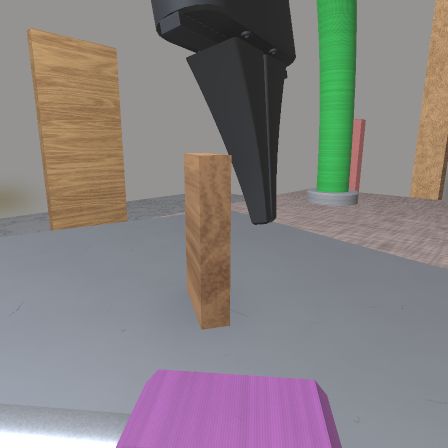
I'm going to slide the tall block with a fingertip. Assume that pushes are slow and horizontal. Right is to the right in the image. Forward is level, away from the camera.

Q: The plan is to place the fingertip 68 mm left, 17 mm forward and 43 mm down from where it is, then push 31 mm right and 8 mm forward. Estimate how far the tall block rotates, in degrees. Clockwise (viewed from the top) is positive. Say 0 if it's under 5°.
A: 30
